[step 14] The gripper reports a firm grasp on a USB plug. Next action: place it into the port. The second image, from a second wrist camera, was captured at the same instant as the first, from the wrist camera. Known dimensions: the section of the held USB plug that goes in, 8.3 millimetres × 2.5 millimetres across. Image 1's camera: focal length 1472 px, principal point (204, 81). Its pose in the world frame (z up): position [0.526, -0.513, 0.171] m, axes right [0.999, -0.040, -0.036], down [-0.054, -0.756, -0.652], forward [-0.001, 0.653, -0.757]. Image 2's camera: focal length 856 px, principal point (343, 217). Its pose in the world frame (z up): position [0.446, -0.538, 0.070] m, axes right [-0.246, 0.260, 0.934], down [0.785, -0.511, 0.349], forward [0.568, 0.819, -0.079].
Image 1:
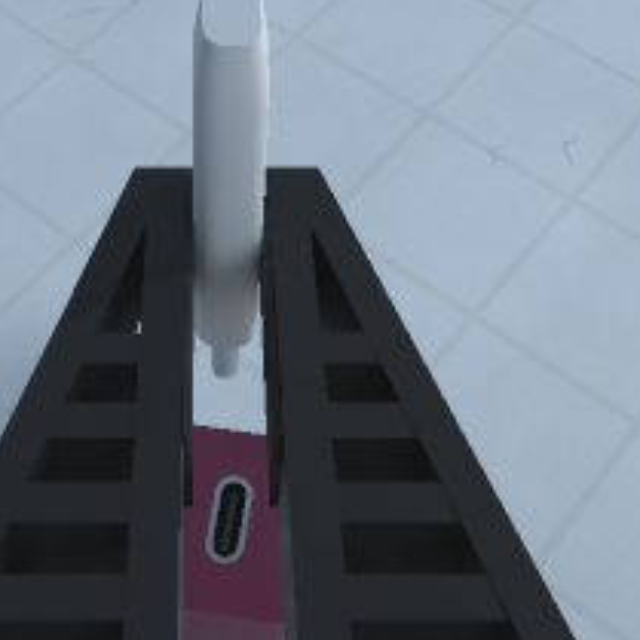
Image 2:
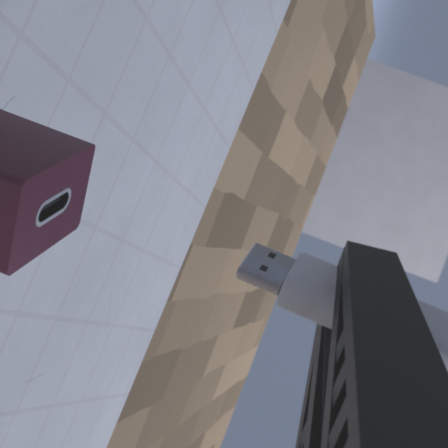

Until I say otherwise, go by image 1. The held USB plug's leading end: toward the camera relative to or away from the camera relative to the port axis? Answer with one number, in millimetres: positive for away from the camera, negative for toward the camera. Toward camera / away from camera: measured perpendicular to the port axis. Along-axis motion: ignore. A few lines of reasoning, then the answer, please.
Image 1: leading end at (224, 341), port at (229, 518)
Image 2: leading end at (245, 259), port at (53, 206)
Let g be the gap along the axis, d the offset away from image 1's camera, and s the offset to the right in image 1
s ≈ 0.4 mm
In image 1 it looks 16.2 mm out along the axis: 0.41 g + 0.91 d = 16.2
In image 2 it looks 27.9 mm out along the axis: 0.93 g + 0.29 d + 0.25 s = 27.9
Solving: g = 28.3 mm, d = 5.0 mm
Answer: 5.0
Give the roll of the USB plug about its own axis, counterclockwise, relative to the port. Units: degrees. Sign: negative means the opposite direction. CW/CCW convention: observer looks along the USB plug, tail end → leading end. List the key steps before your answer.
Across its leading end, its midline runs from (211, 341) to (237, 341)
Matched to the port, that would run from (211, 339) to (237, 343)
So it's rolled about 10° counterclockwise
Answer: 10
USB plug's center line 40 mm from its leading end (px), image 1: (230, 64)
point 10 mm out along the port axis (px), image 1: (227, 477)
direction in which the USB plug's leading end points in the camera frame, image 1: [0.00, 0.65, 0.76]
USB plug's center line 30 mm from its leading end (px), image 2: (432, 338)
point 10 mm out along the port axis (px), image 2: (116, 230)
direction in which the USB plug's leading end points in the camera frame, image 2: [-0.92, -0.38, 0.06]
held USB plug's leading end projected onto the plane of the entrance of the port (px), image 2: (71, 193)
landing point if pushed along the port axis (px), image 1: (231, 476)
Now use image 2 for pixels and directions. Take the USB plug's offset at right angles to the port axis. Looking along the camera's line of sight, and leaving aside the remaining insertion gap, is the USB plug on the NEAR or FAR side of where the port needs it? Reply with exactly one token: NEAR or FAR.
FAR
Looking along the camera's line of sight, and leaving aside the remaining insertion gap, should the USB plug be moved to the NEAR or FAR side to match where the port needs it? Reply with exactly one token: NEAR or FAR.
NEAR
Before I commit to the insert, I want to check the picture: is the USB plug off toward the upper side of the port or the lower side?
It's off toward the upper side in the picture.
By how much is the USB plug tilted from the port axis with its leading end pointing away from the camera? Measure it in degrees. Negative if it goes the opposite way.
-1
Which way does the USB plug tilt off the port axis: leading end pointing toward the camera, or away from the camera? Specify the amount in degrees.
toward, 1°
